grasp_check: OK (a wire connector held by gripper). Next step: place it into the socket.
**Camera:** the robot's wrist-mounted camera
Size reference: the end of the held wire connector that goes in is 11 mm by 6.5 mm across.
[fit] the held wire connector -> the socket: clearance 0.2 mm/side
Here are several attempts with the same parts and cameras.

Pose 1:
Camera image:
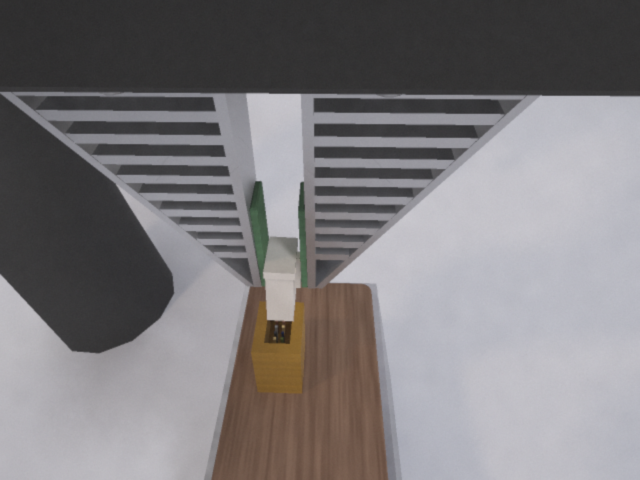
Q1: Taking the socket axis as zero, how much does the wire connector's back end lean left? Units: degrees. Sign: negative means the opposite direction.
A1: -2.4
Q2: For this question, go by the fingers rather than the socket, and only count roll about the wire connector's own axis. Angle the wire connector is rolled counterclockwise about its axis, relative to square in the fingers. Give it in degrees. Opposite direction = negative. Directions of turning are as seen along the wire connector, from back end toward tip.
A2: 0.0
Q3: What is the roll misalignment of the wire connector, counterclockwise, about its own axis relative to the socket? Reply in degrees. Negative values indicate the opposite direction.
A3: 0.0
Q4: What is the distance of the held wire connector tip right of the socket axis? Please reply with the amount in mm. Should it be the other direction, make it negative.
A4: 1.4
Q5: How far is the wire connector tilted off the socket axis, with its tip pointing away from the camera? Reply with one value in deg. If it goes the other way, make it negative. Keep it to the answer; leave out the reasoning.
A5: -0.6
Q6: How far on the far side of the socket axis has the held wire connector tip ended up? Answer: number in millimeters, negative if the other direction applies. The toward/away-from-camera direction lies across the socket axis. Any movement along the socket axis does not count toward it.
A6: -1.1
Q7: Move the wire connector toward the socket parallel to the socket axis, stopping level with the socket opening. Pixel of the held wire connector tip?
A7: x=284, y=328
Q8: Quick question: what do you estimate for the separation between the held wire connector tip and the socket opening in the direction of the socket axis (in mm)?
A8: 10.1 mm

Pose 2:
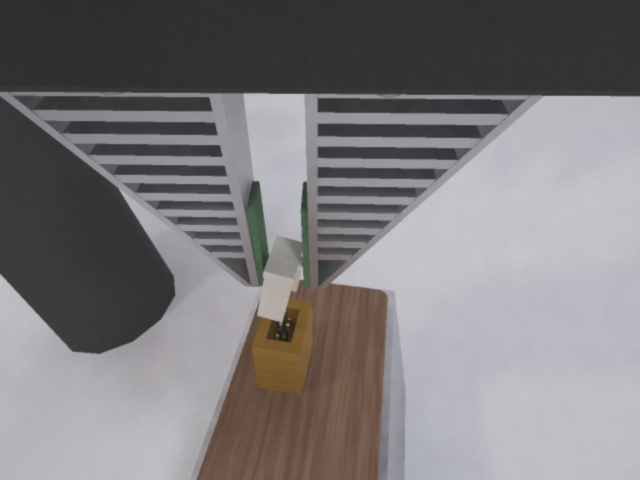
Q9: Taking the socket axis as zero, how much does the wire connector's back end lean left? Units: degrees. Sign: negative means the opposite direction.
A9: -11.3
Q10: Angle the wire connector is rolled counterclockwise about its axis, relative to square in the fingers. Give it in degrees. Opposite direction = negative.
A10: -7.9
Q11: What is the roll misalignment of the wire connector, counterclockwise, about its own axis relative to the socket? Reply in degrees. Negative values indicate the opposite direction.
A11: 0.0
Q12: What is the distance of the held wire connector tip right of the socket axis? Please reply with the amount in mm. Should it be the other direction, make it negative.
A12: -1.8
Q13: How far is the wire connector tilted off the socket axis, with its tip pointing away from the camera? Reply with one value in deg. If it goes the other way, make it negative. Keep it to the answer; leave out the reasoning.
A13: 3.4
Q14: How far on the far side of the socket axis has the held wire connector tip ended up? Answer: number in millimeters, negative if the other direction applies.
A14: 0.0
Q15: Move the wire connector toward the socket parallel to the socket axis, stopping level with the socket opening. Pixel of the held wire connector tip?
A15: x=276, y=324
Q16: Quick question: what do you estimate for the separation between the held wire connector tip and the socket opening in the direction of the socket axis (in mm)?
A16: 8.9 mm
